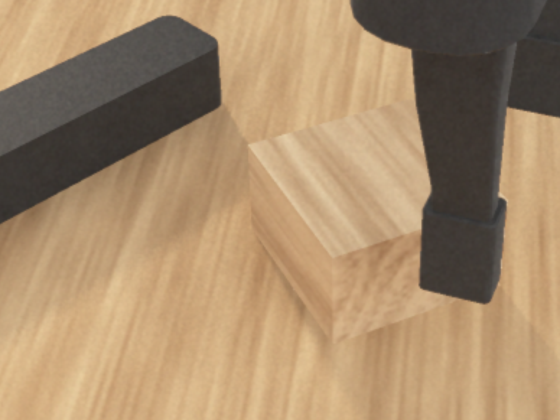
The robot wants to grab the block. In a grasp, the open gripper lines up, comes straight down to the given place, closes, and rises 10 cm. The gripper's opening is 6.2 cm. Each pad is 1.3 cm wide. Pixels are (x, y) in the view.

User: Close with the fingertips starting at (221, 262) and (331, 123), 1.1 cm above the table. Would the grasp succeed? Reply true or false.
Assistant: false
